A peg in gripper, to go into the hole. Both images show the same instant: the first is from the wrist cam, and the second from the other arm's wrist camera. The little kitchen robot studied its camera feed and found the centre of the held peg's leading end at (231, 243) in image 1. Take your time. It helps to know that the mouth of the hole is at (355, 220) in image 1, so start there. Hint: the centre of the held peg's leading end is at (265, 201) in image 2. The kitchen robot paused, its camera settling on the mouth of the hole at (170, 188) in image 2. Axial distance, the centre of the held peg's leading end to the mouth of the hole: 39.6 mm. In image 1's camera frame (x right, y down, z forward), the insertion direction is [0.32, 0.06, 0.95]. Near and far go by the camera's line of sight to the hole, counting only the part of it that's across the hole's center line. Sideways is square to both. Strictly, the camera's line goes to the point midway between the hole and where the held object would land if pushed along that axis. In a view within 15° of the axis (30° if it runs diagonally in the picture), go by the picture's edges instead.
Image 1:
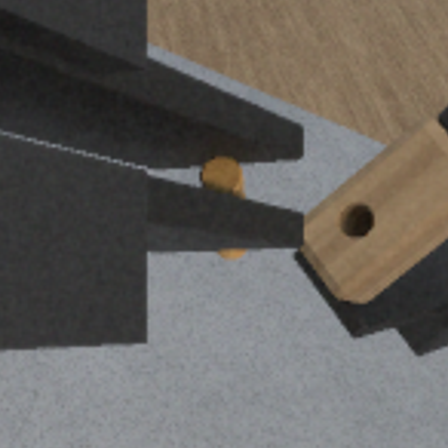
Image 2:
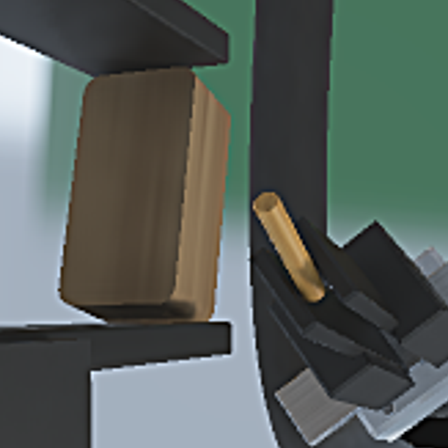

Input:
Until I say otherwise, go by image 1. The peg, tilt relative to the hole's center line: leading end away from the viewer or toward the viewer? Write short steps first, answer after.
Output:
Leading end at (231, 243)
30 mm back along its center line: (221, 178)
If it were straight, that would be at (142, 219)
The difference has a component of 53.2 px toward the viewer
At about 7.21 px/mm, that's 53.2 / 7.21 = 7.4 mm
Its back end leans asin(7.4 / 30) = 14° that way, so its leading end points away from the viewer
So: Away
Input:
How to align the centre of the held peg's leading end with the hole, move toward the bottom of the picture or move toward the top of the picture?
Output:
Up
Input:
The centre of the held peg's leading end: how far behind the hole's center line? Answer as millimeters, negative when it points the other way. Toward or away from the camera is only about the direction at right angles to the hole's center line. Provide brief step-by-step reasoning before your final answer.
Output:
Image 1: leading end at (231, 243), hole at (355, 220)
Image 2: leading end at (265, 201), hole at (170, 188)
Let g be the gap along the axis, d the offset away from image 1's camera, and s the offset downward in image 1
s ≈ 10.9 mm
In image 1 it looks 15.6 mm out along the axis: 0.29 g + 0.95 d - 0.09 s = 15.6
In image 2 it looks 16.1 mm out along the axis: 0.55 g - 0.83 d - 0.1 s = 16.1
Solving: g = 39.4 mm, d = 5.4 mm
So: 5.4
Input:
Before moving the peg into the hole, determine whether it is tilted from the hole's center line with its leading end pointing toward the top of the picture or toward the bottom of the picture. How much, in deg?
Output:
16 degrees down
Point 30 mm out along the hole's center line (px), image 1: (306, 197)
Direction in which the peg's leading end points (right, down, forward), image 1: [-0.02, 0.22, 0.97]
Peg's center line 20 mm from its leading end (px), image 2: (297, 261)
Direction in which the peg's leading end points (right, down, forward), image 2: [-0.36, -0.59, -0.73]
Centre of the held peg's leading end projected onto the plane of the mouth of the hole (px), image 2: (183, 117)
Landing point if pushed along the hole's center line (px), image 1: (309, 265)
